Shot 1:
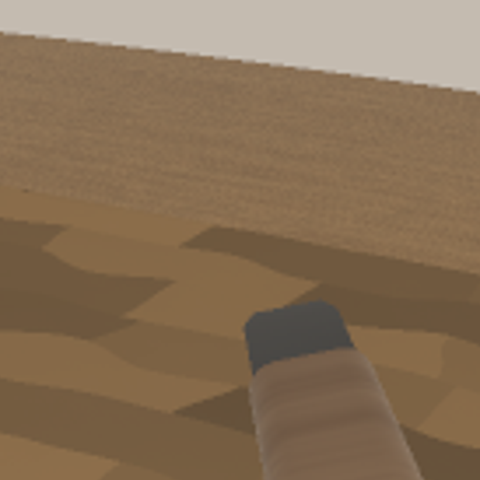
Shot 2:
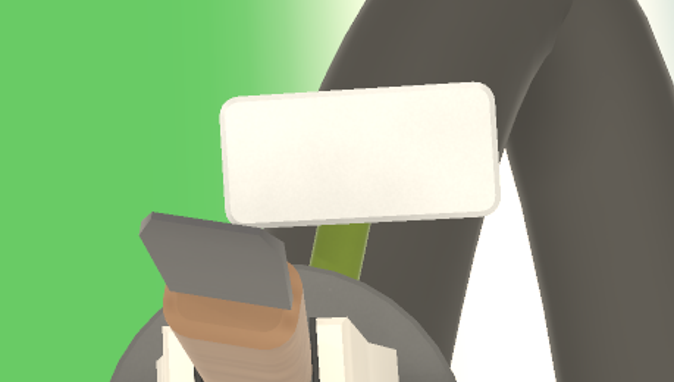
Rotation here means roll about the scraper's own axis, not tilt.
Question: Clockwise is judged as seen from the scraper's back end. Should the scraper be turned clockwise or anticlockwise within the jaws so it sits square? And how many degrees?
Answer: clockwise, 12.0°
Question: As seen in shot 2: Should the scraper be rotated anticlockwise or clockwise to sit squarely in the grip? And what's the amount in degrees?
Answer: anticlockwise, 12.0°
